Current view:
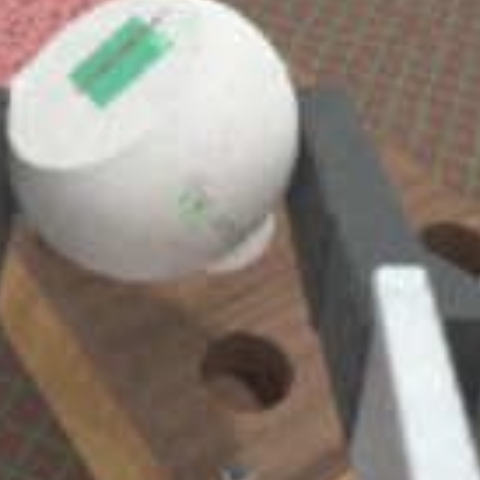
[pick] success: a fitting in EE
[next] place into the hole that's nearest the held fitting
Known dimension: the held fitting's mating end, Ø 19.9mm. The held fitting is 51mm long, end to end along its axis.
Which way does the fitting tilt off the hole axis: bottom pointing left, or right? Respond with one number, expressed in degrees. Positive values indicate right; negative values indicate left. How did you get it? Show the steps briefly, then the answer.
Bottom at (230, 231)
50 mm back along its center line: (103, 76)
If it were straight, that would be at (257, 28)
The difference has a component of 143.7 px left
At about 5.92 px/mm, that's 143.7 / 5.92 = 24.3 mm
Its back end leans asin(24.3 / 50) = 29° that way, so its bottom points right
So: 29

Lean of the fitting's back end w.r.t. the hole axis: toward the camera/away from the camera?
toward

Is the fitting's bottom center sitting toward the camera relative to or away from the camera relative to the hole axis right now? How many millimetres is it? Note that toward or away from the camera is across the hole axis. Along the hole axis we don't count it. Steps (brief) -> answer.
Bottom at (230, 231), hole at (246, 369)
Gap along the axis ≈ 33.4 mm
Pushed straight in, it lands at (217, 330)
Its miss has a component of 33.7 px away from the camera
Scale that way ≈ 3.7 px/mm
Offset = 33.7 / 3.7 = 9.1 mm
So: away, 9.1 mm

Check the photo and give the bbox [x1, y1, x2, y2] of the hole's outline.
[199, 331, 292, 411]

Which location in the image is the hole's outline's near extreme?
(240, 410)

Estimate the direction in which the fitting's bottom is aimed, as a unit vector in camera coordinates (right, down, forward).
[0.49, 0.60, 0.64]

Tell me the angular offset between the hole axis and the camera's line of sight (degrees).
35 degrees
